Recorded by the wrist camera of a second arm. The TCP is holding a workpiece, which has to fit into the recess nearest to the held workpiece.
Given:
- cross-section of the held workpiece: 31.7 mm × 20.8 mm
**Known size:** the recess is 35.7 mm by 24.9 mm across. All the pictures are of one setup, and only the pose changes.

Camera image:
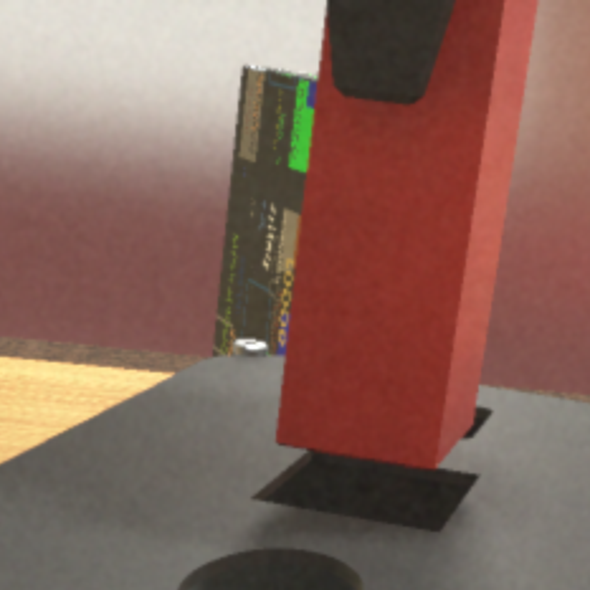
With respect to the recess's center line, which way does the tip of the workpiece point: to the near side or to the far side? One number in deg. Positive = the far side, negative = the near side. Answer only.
0
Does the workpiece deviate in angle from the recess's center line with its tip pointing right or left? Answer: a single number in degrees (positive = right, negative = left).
0
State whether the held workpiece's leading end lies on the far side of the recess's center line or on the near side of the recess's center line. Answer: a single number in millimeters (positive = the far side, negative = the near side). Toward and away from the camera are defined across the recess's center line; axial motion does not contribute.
0
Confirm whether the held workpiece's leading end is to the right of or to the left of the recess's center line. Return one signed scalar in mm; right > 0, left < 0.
0
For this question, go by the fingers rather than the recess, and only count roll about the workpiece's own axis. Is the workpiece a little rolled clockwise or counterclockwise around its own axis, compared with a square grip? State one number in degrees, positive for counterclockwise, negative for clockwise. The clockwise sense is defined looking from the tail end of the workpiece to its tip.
0
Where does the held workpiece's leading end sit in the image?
[378, 435]
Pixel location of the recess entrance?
[371, 486]

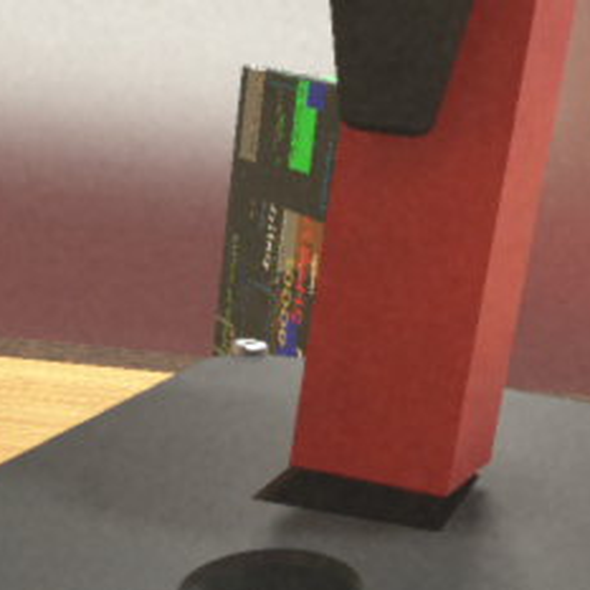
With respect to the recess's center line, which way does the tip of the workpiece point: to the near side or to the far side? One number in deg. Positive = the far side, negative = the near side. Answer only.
-3
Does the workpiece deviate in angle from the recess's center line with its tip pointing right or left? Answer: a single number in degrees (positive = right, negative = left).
-2
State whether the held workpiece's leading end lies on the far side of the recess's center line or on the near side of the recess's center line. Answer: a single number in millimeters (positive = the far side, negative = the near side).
-1
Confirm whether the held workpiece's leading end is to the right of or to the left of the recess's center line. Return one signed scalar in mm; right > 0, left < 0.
+3
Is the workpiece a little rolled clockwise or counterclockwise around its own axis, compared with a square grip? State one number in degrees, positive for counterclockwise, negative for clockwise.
+6
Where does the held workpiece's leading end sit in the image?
[393, 465]
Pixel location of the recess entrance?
[371, 486]

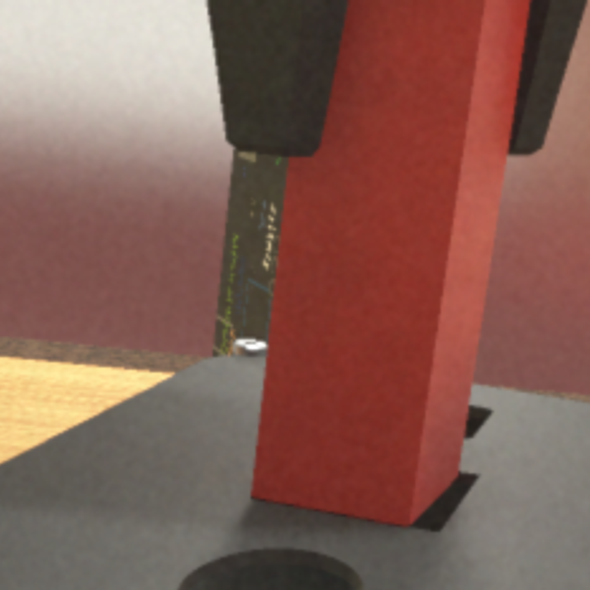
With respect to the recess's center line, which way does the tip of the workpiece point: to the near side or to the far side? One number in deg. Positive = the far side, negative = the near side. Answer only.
0
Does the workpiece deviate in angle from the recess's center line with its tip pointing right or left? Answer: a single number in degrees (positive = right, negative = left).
0
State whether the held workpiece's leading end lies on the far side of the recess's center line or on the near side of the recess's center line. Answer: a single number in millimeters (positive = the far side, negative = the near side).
-3
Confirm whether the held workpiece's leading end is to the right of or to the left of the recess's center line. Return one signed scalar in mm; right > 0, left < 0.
-2
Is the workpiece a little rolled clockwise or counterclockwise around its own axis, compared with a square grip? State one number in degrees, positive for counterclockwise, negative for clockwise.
+29
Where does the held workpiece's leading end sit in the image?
[358, 489]
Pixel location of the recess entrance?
[371, 486]

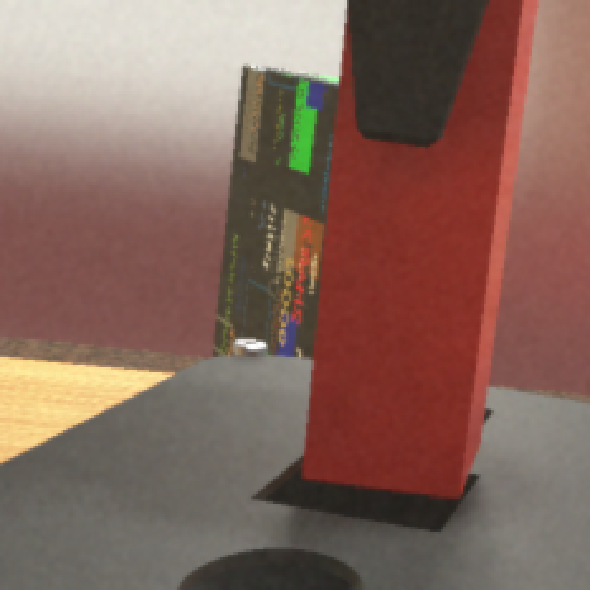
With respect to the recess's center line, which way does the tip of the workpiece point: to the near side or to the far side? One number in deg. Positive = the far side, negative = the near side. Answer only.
+1
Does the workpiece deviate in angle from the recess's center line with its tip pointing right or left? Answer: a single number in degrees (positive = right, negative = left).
+1
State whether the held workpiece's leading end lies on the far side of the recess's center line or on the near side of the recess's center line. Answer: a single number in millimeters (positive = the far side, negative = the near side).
+7
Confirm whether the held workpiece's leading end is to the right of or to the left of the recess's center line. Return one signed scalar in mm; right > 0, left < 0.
+3
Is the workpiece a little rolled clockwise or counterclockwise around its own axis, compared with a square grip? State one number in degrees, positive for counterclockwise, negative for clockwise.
0
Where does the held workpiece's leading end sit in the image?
[395, 462]
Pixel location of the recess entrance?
[371, 486]

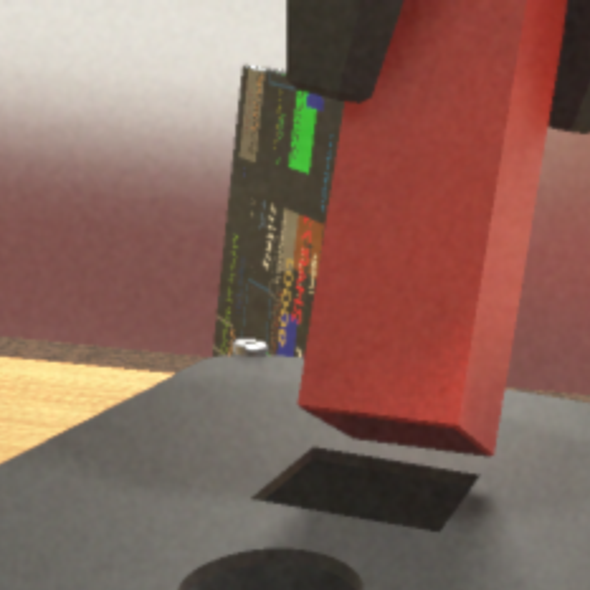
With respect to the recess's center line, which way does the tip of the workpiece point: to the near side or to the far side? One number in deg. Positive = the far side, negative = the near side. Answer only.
-18
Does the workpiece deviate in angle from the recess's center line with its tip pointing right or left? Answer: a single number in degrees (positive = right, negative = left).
-1
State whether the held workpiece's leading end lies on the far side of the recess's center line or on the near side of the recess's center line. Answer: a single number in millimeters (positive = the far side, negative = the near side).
-1
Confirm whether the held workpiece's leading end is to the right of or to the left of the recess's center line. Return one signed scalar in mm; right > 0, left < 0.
+3
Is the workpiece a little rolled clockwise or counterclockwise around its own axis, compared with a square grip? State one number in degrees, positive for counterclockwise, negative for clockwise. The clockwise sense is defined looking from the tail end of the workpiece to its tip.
+33
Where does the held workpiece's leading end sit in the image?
[400, 434]
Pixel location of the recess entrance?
[371, 486]

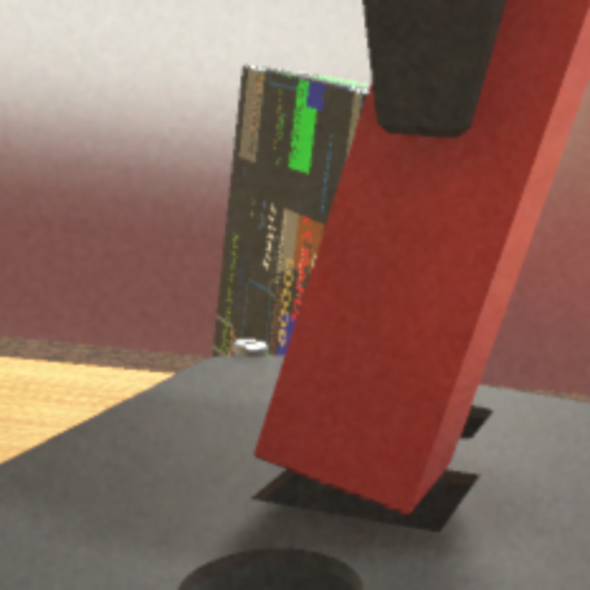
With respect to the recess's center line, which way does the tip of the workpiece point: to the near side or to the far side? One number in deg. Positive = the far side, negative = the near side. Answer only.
+2
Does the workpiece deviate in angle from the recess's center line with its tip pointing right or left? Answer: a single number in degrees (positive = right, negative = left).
-11
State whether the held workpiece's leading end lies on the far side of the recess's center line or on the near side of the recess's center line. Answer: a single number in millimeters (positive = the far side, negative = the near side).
-6
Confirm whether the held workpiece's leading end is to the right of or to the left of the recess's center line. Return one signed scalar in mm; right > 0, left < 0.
-2
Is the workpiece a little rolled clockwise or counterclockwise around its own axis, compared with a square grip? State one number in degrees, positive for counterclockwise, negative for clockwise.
0
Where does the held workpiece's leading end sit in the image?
[356, 461]
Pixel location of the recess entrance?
[371, 486]

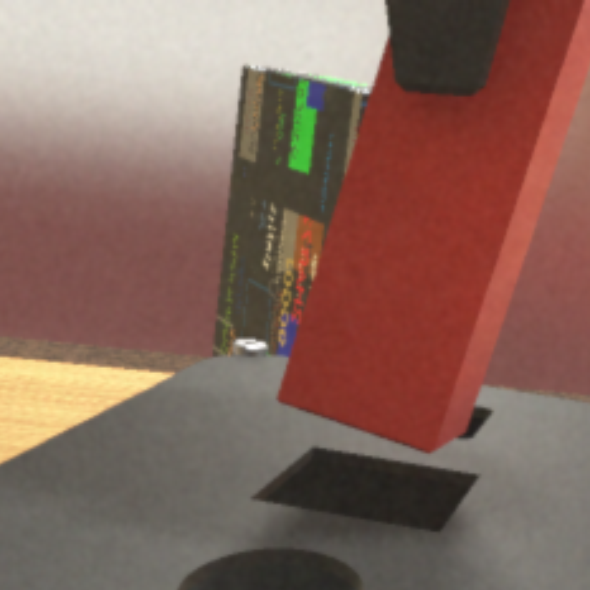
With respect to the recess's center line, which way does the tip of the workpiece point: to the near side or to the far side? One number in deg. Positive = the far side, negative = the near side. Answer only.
-4
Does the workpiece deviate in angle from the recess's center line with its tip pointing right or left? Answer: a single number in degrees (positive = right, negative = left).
-10
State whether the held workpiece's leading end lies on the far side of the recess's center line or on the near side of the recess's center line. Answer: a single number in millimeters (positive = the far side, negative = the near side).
-2
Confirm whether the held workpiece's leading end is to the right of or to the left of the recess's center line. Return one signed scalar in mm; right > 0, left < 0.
-1
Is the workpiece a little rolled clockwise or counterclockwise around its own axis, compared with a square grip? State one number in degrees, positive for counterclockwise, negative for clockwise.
-1
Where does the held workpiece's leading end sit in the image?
[375, 419]
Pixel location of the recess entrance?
[371, 486]

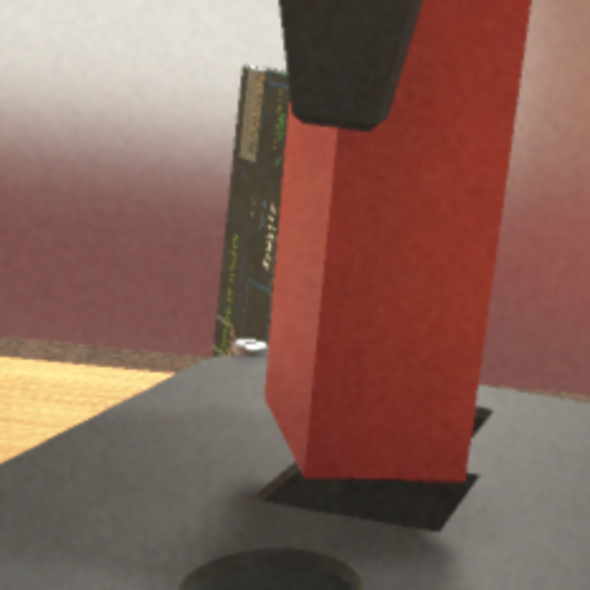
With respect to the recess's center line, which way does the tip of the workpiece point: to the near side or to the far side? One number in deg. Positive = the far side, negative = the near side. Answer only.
+6
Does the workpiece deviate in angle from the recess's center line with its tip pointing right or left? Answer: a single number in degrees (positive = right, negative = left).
+1
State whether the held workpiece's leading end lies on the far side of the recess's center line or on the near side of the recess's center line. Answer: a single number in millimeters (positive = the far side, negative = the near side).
-3
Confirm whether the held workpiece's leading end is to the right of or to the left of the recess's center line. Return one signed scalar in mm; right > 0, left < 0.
-2
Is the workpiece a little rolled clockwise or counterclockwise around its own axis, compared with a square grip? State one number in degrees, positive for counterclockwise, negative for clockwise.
+24
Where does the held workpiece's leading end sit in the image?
[359, 440]
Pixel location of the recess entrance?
[371, 486]
